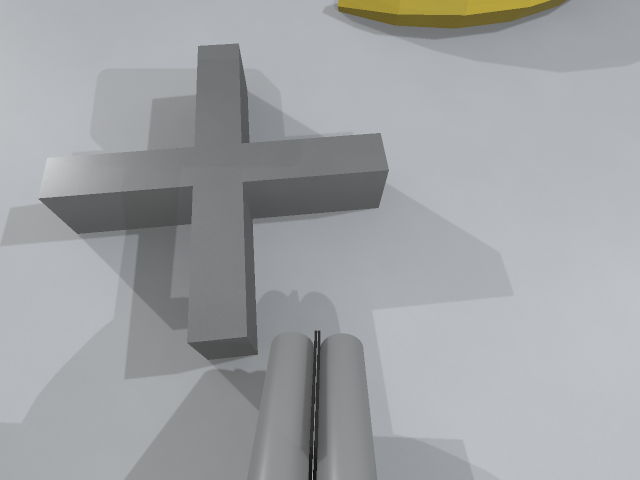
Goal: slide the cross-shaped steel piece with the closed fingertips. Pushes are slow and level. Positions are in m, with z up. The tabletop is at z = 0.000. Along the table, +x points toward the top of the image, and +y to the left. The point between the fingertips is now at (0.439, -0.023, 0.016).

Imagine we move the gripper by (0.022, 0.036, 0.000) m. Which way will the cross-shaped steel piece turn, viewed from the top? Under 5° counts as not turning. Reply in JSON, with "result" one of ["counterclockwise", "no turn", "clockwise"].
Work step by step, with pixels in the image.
The push goes from (316, 358) to (193, 280).
In the image, it goes mostly left.
The center of mass is at (224, 184). Projected to the push's height, it's at (222, 177).
The push's line passes below the center of mass.
Pushing left, below the center of mass, turns it clockwise.
Answer: {"result": "clockwise"}

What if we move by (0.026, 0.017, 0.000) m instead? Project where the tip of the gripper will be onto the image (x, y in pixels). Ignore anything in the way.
(259, 269)
